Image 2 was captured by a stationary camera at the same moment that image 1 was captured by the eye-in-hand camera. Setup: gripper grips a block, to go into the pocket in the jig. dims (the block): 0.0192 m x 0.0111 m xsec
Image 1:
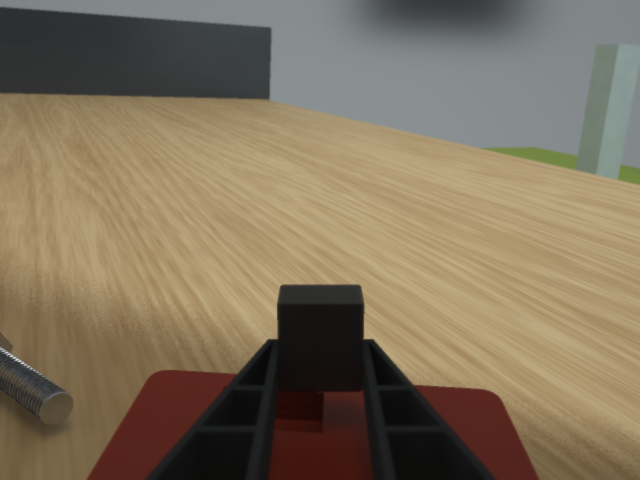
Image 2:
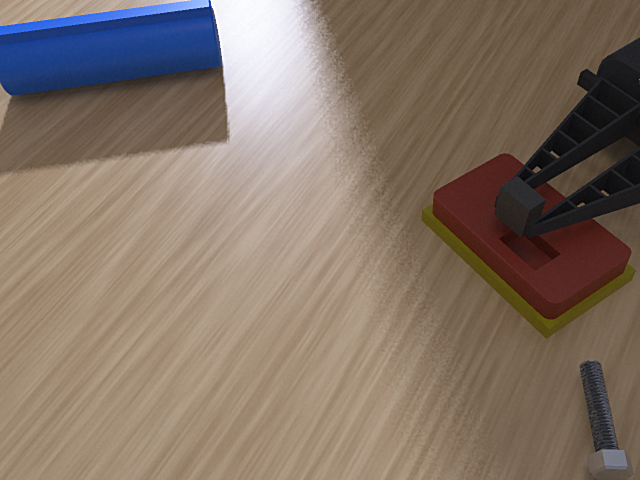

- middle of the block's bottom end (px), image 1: (320, 381)
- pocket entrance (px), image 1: (270, 408)
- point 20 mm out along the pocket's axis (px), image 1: (272, 332)
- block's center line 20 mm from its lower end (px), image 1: (320, 303)
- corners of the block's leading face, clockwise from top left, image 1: (284, 371), (356, 371), (359, 391), (282, 391)
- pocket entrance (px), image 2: (529, 246)
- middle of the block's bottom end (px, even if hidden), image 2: (515, 221)
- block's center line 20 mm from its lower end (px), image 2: (522, 195)
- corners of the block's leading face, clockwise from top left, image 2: (495, 215), (509, 206), (534, 228), (521, 237)
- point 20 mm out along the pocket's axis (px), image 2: (535, 220)
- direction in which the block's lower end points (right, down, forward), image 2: [0.03, 0.61, 0.79]
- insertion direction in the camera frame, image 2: [0.06, 0.64, 0.76]
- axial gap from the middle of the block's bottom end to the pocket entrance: 8 mm
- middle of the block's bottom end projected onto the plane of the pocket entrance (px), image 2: (513, 232)
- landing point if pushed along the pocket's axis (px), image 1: (318, 411)

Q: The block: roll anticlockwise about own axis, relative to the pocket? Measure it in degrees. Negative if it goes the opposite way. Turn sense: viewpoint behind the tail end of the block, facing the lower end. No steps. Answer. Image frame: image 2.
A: 2

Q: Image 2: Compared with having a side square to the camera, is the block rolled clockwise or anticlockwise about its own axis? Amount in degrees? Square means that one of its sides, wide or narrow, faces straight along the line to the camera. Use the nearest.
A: clockwise, 34 deg

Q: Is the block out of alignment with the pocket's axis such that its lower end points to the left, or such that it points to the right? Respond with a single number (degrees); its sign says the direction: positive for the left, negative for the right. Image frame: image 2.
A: 2

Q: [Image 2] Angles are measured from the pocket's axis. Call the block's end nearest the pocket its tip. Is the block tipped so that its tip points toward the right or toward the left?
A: Its tip points toward the left.

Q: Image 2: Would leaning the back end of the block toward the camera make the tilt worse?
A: Yes

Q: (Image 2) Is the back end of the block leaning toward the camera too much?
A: Yes

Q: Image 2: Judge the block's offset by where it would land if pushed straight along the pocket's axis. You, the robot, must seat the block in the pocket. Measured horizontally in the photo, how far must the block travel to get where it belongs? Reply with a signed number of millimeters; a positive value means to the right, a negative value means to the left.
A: +9 mm

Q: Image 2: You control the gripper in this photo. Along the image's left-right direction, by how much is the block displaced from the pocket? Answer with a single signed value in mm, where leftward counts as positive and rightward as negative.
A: +9 mm

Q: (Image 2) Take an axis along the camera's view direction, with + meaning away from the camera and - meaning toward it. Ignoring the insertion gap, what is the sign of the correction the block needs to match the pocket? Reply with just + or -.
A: -
